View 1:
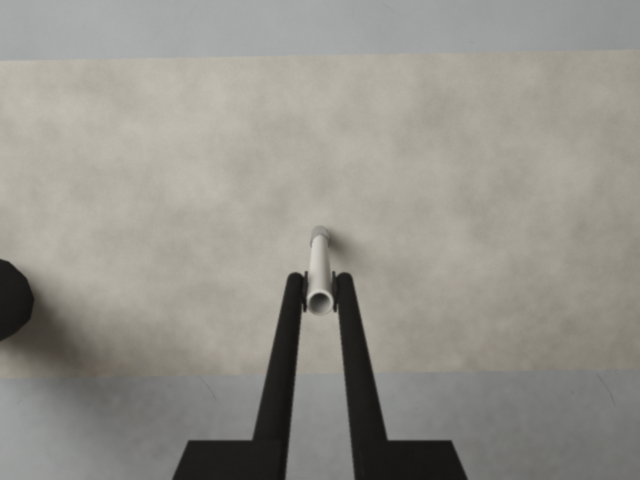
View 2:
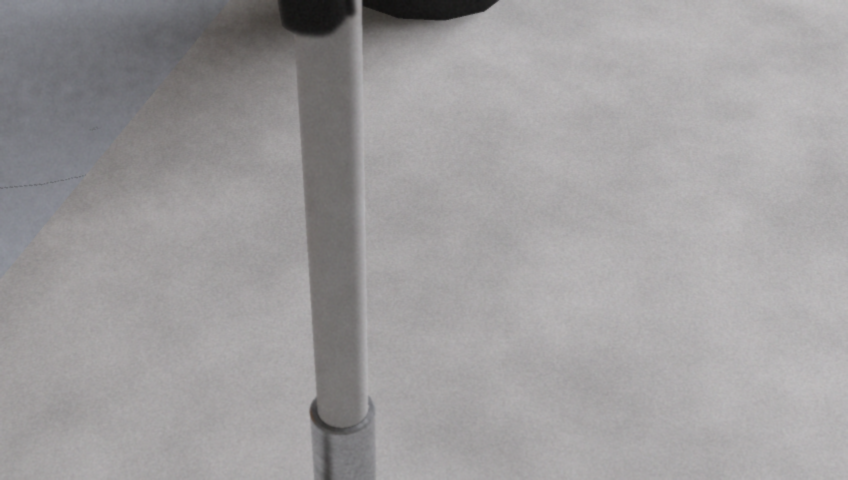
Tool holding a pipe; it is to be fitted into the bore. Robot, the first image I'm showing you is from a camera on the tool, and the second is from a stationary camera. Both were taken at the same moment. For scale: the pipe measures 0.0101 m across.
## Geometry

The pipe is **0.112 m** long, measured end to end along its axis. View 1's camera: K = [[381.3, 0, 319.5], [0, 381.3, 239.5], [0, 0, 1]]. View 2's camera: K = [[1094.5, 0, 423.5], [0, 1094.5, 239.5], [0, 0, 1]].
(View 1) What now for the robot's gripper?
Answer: It's lined up and straight, so slide it straight in.
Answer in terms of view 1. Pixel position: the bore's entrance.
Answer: [319, 243]
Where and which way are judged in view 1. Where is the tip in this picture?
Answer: [319, 243]
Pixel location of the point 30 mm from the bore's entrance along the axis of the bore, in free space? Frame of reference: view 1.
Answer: [319, 253]
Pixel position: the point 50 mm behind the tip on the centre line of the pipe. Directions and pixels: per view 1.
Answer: [319, 261]
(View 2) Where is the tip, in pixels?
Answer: [342, 408]
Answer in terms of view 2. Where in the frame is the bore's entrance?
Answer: [342, 408]
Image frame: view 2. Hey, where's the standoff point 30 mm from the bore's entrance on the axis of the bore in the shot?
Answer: [338, 297]
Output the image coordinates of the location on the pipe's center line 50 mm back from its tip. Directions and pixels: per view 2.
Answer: [335, 210]
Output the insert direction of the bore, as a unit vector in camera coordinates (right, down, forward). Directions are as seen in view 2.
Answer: [-0.02, 0.77, 0.64]
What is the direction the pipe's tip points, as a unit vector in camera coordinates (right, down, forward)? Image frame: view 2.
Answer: [-0.02, 0.77, 0.64]
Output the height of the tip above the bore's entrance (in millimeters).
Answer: 0.1 mm
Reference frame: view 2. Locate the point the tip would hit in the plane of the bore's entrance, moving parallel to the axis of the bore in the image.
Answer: [342, 408]
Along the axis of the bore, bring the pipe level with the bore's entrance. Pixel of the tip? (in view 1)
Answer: [319, 243]
